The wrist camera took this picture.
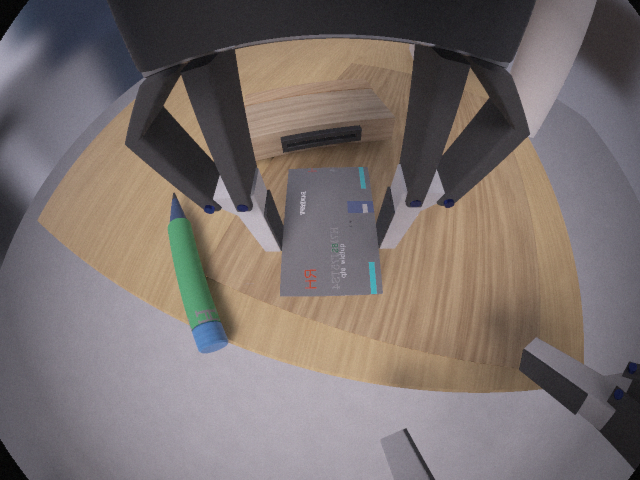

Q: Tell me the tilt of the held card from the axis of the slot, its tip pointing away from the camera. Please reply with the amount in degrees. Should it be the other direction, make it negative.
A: -1

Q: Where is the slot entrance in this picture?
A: [322, 140]

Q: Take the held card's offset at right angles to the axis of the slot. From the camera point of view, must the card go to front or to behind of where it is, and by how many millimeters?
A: To behind, 5 mm

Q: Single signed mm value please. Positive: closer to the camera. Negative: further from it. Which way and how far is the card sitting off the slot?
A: 5

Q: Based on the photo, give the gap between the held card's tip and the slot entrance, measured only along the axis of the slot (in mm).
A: 37 mm

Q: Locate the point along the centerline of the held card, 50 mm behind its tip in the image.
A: [329, 233]

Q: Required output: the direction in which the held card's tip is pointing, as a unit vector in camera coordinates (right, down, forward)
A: [-0.02, -0.91, 0.42]

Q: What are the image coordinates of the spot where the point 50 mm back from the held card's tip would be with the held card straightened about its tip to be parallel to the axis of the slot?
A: [348, 228]

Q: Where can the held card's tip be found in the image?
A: [328, 167]

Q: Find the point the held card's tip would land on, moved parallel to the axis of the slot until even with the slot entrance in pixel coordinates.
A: [317, 136]

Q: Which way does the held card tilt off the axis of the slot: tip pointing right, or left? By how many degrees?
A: right, 13°

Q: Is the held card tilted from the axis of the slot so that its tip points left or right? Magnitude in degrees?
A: right, 13°

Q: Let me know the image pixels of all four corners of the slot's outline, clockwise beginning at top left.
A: [287, 144], [356, 134], [356, 137], [288, 147]
